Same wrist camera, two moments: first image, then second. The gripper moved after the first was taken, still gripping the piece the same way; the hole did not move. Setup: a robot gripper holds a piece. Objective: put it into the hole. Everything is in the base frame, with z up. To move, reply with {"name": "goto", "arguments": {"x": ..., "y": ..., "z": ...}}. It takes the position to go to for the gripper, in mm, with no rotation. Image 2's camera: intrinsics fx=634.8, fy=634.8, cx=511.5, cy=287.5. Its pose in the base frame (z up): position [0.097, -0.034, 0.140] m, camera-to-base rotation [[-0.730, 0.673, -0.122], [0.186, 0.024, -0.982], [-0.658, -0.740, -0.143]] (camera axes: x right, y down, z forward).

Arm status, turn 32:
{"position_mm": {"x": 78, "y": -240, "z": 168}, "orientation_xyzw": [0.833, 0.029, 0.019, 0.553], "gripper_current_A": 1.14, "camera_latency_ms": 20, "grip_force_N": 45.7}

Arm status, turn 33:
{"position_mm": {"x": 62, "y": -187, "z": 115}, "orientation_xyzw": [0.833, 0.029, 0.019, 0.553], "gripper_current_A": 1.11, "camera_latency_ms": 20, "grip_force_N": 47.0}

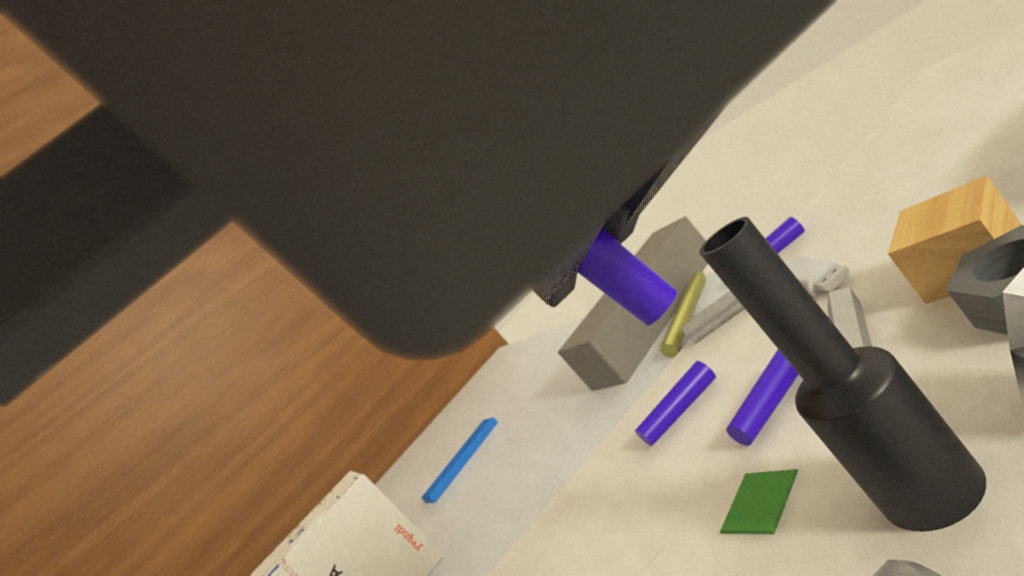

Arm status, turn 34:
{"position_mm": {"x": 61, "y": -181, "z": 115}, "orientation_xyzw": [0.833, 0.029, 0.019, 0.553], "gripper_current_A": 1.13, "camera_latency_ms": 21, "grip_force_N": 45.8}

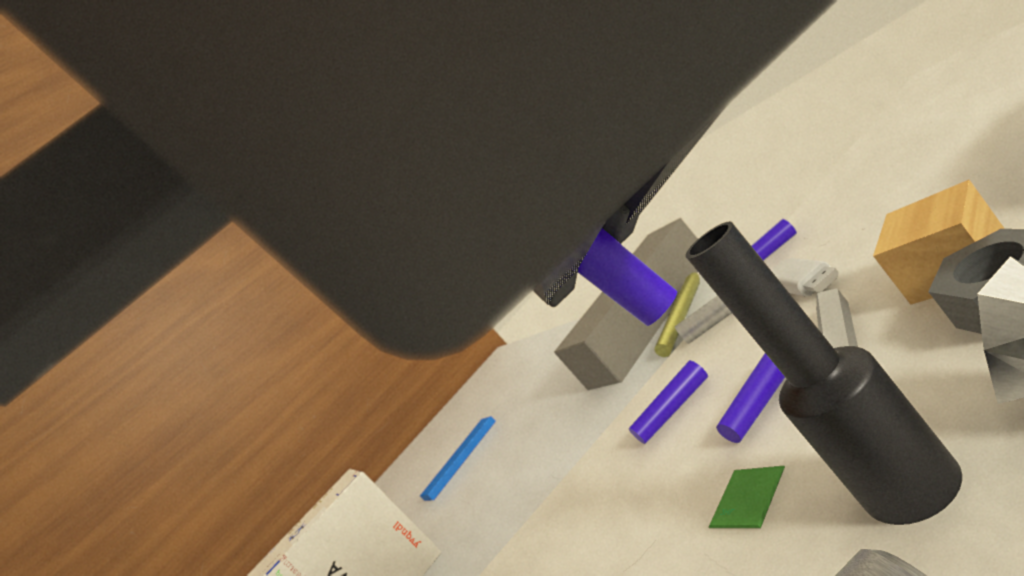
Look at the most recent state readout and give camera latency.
21 ms
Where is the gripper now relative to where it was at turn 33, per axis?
{"x": -1, "y": 6, "z": 0}
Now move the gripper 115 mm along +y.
{"name": "goto", "arguments": {"x": 61, "y": -66, "z": 115}}
